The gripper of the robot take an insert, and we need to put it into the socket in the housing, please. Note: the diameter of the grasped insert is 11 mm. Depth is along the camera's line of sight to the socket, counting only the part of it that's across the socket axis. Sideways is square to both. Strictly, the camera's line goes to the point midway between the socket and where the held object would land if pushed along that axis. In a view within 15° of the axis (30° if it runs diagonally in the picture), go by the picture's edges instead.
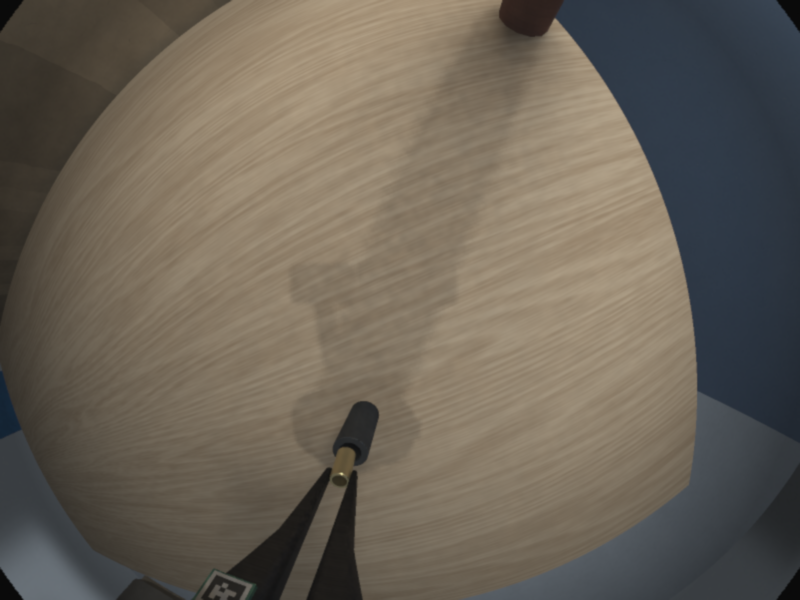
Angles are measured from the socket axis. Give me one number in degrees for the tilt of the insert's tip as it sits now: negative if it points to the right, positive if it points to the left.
+4°
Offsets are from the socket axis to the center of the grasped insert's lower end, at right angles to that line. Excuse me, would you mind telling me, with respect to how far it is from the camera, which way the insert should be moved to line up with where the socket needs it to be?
Farther from the camera
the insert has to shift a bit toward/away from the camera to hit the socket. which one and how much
away, 5.8 mm
